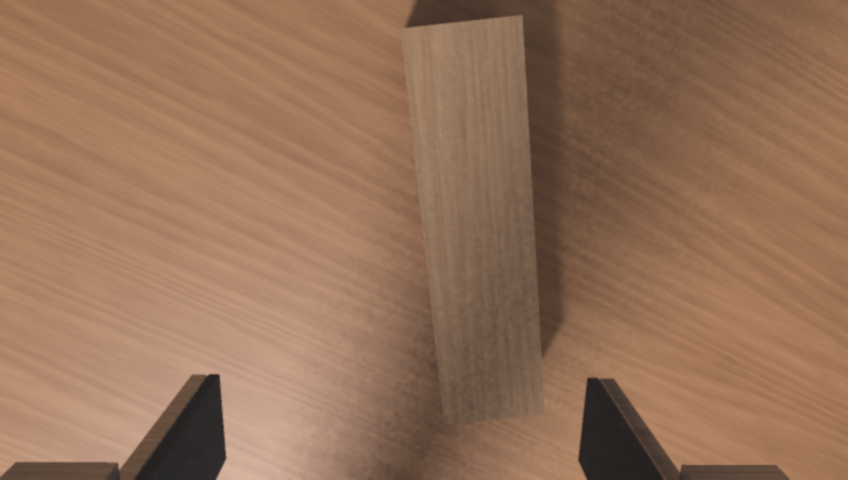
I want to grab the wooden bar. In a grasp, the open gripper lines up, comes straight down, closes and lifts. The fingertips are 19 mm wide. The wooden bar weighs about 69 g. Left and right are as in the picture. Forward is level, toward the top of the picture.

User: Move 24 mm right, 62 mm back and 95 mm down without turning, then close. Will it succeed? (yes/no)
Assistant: no
